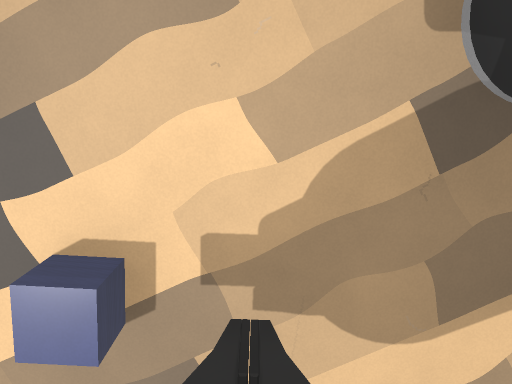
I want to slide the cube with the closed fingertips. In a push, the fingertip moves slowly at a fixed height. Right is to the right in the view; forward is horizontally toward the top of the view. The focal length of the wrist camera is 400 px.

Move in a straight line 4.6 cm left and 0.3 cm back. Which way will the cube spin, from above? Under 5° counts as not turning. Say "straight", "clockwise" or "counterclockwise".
clockwise

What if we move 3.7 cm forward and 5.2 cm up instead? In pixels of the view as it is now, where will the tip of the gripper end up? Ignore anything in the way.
(244, 289)
